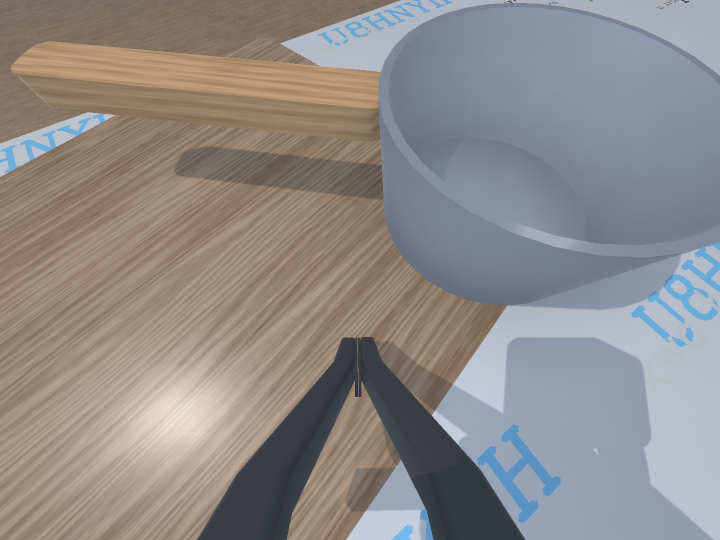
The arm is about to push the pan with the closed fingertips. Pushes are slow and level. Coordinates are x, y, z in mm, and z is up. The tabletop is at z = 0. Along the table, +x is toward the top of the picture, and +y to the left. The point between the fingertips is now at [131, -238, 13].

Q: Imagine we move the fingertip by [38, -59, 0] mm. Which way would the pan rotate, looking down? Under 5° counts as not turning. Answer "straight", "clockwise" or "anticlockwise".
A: anticlockwise

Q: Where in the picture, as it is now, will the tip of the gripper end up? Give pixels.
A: [487, 263]

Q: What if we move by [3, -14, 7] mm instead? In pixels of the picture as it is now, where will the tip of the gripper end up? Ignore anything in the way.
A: [395, 336]

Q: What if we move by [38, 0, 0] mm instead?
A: [358, 261]
